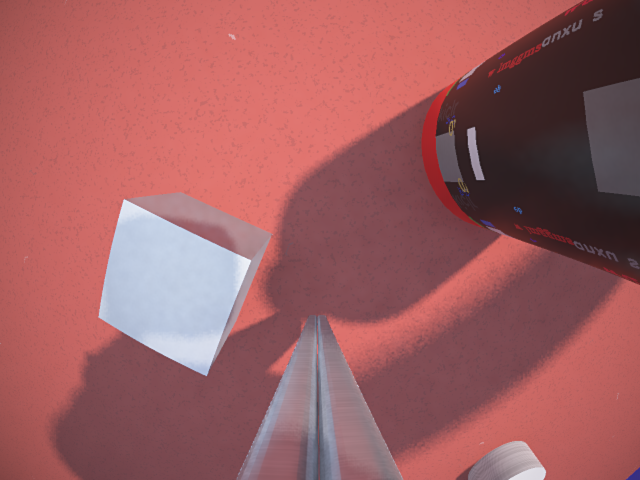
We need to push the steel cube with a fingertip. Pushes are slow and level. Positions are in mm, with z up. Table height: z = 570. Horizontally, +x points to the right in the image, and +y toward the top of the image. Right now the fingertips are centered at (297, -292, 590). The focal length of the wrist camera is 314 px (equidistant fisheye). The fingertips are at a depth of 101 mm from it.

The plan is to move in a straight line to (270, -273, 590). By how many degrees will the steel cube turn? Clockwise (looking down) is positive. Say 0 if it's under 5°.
-15

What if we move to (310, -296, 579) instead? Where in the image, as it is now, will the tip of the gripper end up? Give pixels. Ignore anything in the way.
(352, 327)

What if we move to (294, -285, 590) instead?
(307, 312)

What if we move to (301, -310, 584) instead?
(328, 366)

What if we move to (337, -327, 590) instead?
(417, 403)
